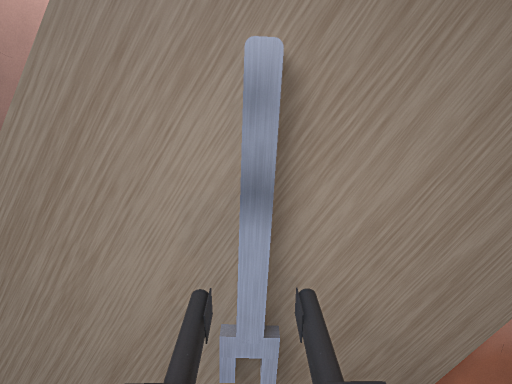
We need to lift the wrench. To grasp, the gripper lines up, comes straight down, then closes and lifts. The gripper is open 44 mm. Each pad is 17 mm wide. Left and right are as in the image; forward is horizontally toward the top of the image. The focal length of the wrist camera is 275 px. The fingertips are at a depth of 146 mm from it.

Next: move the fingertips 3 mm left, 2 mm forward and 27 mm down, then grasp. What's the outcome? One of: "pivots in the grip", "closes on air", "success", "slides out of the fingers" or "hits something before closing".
success
